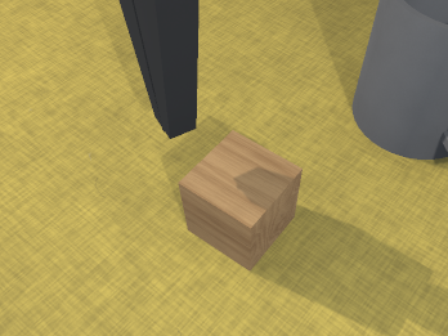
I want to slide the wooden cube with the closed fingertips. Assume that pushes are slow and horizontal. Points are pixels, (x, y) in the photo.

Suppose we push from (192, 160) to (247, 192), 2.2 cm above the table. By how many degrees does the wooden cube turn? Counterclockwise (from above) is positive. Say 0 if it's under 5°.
-27

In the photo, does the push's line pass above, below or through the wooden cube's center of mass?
Above it

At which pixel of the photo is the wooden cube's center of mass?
(241, 201)

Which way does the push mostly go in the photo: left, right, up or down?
right
